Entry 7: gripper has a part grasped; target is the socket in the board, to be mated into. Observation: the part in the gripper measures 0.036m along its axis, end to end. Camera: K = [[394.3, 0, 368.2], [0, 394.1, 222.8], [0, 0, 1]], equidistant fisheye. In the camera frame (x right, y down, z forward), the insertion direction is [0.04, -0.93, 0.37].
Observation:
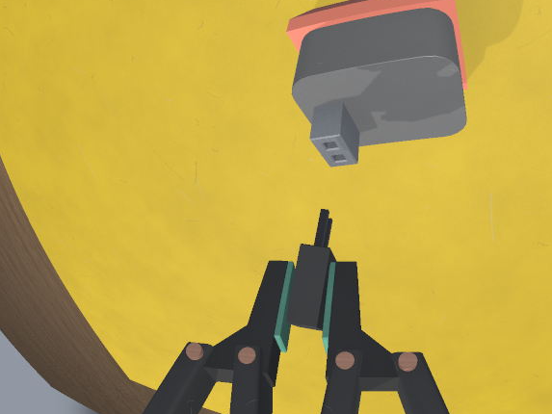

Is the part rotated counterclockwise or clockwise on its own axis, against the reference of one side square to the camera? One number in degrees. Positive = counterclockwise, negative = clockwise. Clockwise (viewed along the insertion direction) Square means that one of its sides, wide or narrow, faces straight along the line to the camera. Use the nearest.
12

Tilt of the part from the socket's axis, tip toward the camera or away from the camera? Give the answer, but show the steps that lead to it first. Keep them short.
If it were straight, the part would be seen about 67° from end-on
It's seen about 72° from end-on
Its tail end leans 72 - 67 = 5° away from the camera, so its tip points toward the camera
Answer: toward

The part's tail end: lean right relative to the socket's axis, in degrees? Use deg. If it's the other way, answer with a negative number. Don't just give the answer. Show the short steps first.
Tip at [327, 214]
30 mm back along its center line: [310, 308]
If it were straight, that would be at [319, 308]
The difference has a component of 9.9 px left
At about 3.35 px/mm, that's 9.9 / 3.35 = 3.0 mm
Its tail end leans asin(3.0 / 30) = 6° that way, so its tip points right
Answer: -6

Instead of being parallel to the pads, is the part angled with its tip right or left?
right

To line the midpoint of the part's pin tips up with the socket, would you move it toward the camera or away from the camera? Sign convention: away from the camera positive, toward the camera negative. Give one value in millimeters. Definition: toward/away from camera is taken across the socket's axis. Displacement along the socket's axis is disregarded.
-3.7

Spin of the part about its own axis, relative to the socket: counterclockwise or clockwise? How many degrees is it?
clockwise, 14°

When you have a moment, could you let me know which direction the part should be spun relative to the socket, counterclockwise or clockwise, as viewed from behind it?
Counterclockwise

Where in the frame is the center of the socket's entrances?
[334, 152]

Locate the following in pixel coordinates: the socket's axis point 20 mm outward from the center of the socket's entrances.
[329, 207]

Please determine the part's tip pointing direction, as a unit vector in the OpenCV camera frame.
[0.15, -0.94, 0.31]

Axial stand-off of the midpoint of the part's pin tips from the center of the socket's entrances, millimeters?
21.1 mm

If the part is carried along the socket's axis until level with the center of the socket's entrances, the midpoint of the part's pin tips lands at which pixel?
[332, 158]
